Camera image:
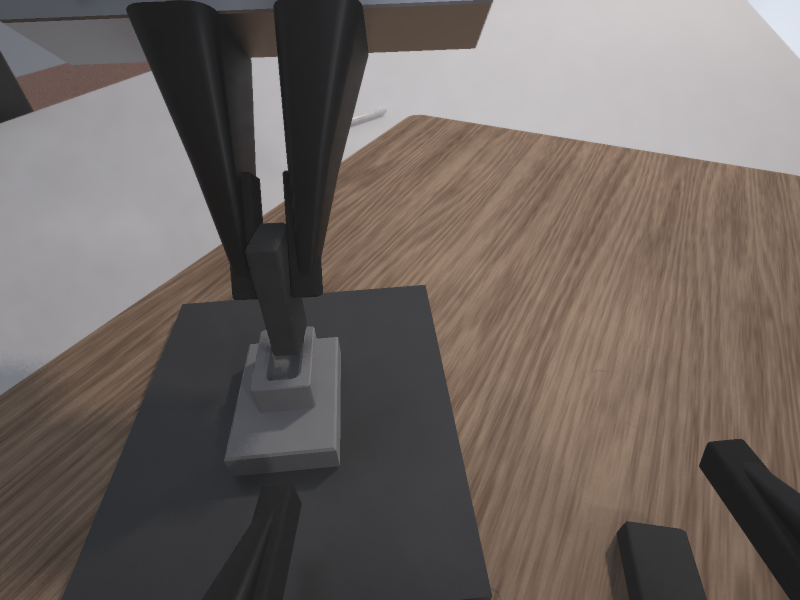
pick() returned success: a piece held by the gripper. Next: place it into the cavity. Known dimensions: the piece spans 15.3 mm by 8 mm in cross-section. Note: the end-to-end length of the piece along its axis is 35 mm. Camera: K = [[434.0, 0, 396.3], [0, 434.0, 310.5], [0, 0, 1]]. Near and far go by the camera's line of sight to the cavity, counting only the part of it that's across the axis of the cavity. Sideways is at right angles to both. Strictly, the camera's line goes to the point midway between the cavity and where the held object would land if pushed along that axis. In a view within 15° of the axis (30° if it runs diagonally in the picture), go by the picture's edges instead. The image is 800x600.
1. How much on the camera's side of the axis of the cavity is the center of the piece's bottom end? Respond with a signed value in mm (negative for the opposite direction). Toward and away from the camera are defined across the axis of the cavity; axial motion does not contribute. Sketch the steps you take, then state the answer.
Bottom at x=291, y=340, cavity at x=283, y=355
Gap along the axis ≈ 4.8 mm
Pushed straight in, it lands at x=294, y=351
Its miss has a component of 1.5 px away from the camera
Scale that way ≈ 2.33 px/mm
Offset = 1.5 / 2.33 = 0.6 mm
=> -0.6

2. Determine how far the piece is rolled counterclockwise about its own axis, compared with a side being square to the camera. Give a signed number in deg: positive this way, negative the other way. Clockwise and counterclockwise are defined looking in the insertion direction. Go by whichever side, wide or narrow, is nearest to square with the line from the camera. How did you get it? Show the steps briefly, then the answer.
Across its bottom, its midline runs from x=281, y=340 to x=301, y=339
Square to the camera, that would run from x=281, y=342 to x=301, y=338
So it's rolled about 18° clockwise
=> -18

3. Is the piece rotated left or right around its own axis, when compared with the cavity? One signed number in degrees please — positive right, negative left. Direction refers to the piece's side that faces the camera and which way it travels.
-3

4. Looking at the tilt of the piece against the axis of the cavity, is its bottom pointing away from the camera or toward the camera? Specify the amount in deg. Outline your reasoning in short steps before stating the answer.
Bottom at x=291, y=340
30 mm back along its center line: x=270, y=253
If it were straight, that would be at x=268, y=260
The difference has a component of 7.0 px away from the camera
At about 2.18 px/mm, that's 7.0 / 2.18 = 3.2 mm
Its tail end leans asin(3.2 / 30) = 6° that way, so its bottom points toward the camera
=> Toward, 6°

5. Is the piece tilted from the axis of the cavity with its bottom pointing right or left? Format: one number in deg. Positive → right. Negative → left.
-2

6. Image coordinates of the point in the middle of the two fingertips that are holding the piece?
x=279, y=297

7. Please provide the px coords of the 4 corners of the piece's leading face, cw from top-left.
x=285, y=326, x=304, y=326, x=297, y=354, x=277, y=355

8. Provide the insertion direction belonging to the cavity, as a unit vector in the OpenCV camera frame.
[0.03, 0.73, 0.68]

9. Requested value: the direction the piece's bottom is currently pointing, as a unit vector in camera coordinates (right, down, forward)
[0.04, 0.80, 0.59]

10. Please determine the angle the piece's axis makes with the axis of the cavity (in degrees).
6°
